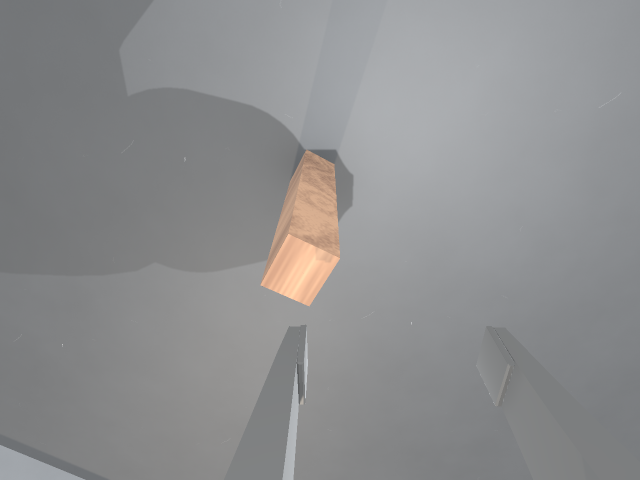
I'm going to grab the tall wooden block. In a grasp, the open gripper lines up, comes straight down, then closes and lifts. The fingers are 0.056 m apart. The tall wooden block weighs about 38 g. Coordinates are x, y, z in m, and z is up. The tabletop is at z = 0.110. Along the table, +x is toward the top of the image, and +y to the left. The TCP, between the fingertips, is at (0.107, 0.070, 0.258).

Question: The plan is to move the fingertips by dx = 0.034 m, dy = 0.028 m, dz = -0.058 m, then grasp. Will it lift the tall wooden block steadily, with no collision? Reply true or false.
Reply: false

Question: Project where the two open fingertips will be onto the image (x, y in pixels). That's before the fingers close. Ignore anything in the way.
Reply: (247, 185) and (379, 184)

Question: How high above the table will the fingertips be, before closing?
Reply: 0.090 m

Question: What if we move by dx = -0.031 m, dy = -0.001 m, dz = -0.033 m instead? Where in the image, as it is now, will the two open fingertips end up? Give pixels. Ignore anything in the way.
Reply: (314, 345) and (441, 346)

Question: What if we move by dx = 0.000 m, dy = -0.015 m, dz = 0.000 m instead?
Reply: (353, 345) and (527, 346)

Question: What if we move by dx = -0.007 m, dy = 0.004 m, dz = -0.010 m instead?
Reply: (296, 339) and (454, 340)

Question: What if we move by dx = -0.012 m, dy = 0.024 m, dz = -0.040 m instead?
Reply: (257, 299) and (385, 299)

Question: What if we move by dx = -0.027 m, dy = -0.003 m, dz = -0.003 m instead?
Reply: (318, 395) and (472, 397)

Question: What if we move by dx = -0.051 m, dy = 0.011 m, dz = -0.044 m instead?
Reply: (290, 357) and (403, 358)

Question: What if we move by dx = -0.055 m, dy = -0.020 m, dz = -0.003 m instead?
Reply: (359, 443) and (501, 445)

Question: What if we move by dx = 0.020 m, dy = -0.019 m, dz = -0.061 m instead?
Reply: (356, 213) and (482, 213)
